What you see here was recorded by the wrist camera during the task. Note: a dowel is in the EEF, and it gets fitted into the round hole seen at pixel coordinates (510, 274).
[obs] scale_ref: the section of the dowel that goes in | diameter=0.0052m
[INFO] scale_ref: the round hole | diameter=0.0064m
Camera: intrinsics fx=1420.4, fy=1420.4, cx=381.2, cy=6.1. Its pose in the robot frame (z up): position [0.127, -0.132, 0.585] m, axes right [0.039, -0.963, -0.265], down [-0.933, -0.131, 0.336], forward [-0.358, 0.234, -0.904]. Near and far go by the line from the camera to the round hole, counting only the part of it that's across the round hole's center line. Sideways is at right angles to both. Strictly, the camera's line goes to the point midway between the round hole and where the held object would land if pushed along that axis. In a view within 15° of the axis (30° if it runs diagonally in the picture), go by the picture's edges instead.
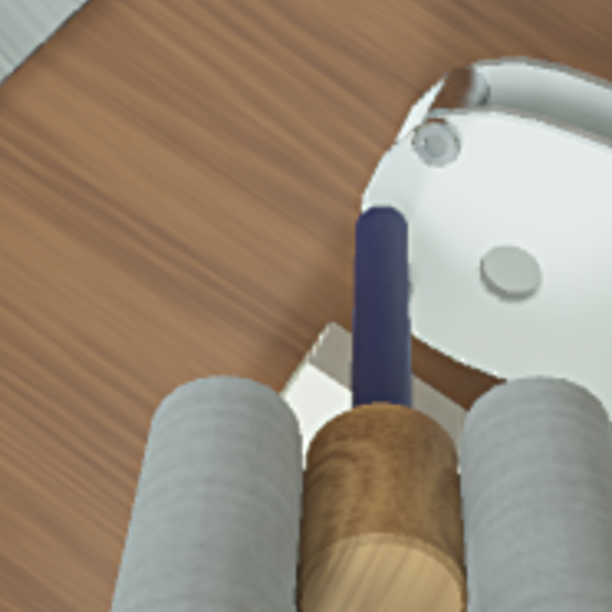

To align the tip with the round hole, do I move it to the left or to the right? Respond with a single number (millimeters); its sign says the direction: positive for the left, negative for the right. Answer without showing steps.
-13.7
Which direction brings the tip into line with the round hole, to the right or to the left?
Right
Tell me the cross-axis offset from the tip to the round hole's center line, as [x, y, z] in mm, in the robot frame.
[-3.6, -13.3, 0.0]
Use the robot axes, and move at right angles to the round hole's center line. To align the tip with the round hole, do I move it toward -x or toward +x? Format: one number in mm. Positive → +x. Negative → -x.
-3.6
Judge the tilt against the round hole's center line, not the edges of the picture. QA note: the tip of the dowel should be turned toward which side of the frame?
Right
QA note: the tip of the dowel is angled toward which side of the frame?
Left
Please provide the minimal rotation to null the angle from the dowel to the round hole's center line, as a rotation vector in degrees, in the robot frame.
[-16, 3, 0]
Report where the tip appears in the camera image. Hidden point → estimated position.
(381, 223)
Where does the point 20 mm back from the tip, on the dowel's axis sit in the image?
(381, 348)
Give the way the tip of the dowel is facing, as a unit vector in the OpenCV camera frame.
[0.00, -0.41, 0.91]
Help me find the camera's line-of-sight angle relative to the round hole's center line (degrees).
32
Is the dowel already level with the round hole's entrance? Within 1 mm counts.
Yes
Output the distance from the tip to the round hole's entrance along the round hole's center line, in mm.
0.7
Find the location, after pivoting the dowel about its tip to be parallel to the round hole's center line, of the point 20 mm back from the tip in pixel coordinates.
(321, 331)
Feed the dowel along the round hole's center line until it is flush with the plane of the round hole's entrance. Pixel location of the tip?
(383, 220)
